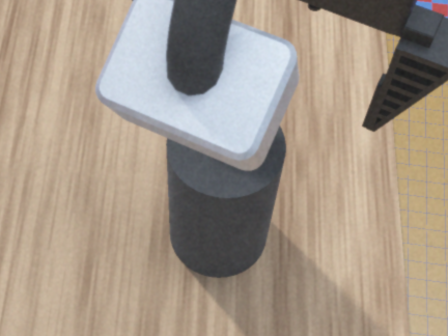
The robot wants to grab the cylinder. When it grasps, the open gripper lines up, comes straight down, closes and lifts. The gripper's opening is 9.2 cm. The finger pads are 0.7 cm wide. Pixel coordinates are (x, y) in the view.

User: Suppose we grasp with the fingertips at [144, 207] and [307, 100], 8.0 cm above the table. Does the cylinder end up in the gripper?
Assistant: Yes.
